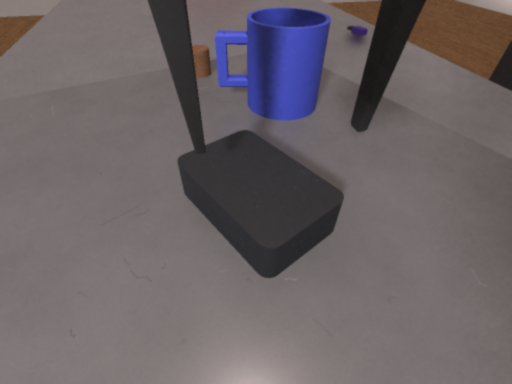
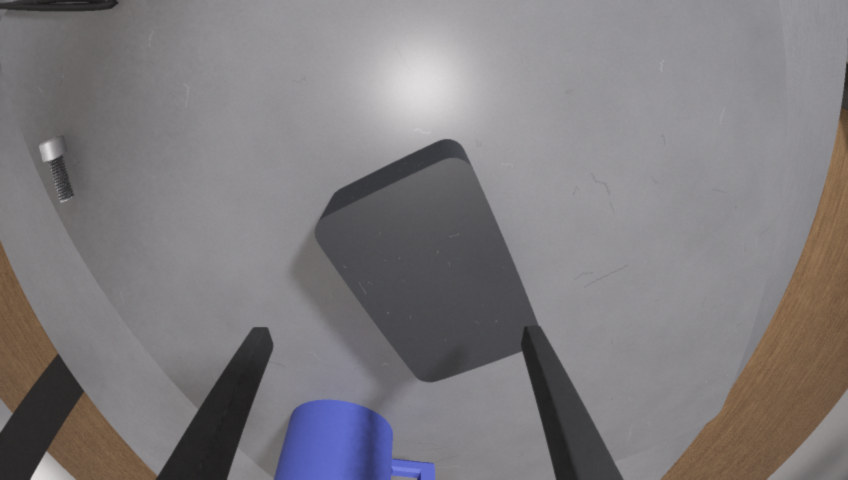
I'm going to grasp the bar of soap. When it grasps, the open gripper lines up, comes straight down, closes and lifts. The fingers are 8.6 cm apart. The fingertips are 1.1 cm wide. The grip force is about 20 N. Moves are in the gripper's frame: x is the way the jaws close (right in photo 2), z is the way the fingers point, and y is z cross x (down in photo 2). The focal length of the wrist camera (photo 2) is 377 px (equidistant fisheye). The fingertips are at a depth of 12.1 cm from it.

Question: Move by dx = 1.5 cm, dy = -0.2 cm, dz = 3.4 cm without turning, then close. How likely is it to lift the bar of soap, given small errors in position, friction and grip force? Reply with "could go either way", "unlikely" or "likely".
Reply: likely

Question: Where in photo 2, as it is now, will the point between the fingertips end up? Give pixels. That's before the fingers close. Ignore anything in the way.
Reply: (436, 276)

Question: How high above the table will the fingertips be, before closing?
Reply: 1.6 cm
